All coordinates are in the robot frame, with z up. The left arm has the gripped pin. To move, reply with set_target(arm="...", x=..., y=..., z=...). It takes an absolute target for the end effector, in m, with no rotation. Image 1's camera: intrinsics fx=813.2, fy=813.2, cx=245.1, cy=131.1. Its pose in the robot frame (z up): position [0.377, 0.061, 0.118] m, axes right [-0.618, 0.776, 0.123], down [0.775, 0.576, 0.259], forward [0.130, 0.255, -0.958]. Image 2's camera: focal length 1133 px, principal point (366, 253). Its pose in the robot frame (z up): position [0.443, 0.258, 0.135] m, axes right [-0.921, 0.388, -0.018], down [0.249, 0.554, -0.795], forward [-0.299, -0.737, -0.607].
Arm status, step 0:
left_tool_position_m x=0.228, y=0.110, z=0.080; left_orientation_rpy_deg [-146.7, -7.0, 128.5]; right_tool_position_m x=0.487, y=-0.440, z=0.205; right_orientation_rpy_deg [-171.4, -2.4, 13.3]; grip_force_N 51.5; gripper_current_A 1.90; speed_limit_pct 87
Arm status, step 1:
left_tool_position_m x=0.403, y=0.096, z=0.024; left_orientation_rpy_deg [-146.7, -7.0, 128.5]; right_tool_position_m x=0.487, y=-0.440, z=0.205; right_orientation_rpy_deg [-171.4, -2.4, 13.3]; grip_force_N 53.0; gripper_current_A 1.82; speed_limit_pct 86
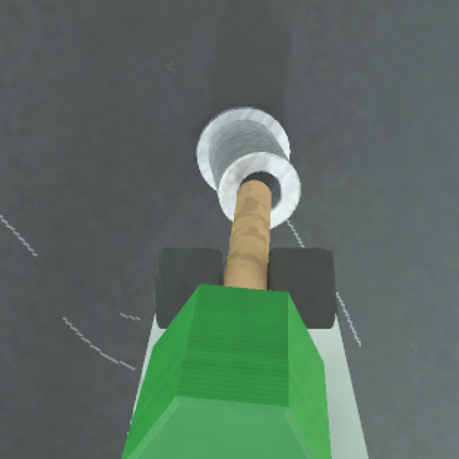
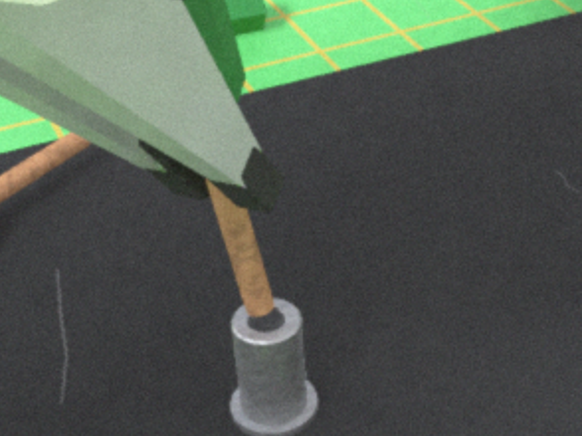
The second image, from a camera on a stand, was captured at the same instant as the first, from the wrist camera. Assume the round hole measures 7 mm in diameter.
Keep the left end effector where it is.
set_target(arm="left", x=0.403, y=0.096, z=0.024)

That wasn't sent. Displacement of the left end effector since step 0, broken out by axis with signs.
x=0.175, y=-0.014, z=-0.056

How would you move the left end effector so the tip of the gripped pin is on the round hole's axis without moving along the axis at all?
set_target(arm="left", x=0.402, y=0.097, z=0.024)
